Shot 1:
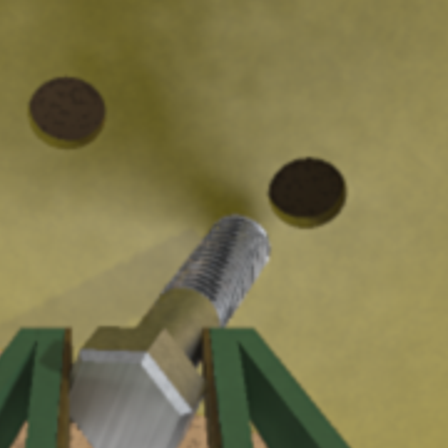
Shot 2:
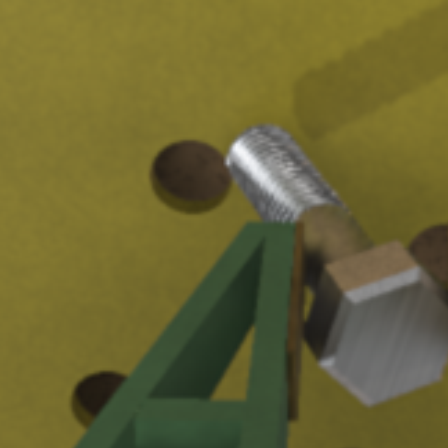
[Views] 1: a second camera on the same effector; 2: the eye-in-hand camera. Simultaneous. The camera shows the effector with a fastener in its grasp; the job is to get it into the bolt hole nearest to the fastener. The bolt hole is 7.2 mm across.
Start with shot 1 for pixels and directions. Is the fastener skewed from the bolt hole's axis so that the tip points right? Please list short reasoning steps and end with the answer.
Tip at (240, 243)
30 mm back along its center line: (121, 411)
If it were straight, that would be at (270, 425)
The difference has a component of 144.0 px left
At about 13.67 px/mm, that's 144.0 / 13.67 = 10.5 mm
Its back end leans asin(10.5 / 30) = 20° that way, so its tip points right
Final answer: yes

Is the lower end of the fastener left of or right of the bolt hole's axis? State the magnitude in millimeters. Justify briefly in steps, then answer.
Tip at (240, 243), bolt hole at (307, 193)
Gap along the axis ≈ 2.9 mm
Pushed straight in, it lands at (238, 229)
Its miss has a component of 75.6 px left
Scale that way ≈ 10.96 px/mm
Offset = 75.6 / 10.96 = 6.9 mm
Final answer: 6.9 mm left

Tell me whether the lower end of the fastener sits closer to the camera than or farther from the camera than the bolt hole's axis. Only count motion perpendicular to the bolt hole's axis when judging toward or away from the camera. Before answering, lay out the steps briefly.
Shot 1: tip at (240, 243), bolt hole at (307, 193)
Shot 2: tip at (260, 154), bolt hole at (191, 177)
Let g be the gap along the axis, d the offset away from shot 1's camera, and s the offset to the right in shot 1
s ≈ -6.9 mm
In shot 1 it looks 2.9 mm out along the axis: 0.42 g + 0.91 d + 0.05 s = 2.9
In shot 2 it looks -3.0 mm out along the axis: 0.47 g - 0.8 d + 0.38 s = -3.0
Solving: g = 2.9 mm, d = 2.2 mm
Final answer: farther
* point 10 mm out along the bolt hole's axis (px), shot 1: (320, 241)
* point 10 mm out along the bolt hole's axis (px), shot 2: (178, 235)
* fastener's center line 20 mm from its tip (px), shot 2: (344, 269)
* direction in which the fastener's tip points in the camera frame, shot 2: [-0.29, -0.30, 0.91]
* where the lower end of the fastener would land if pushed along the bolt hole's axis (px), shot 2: (262, 139)

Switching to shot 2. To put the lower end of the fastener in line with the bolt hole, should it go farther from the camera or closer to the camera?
farther

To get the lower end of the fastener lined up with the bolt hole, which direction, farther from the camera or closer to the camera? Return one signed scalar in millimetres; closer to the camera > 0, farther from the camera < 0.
-4.8
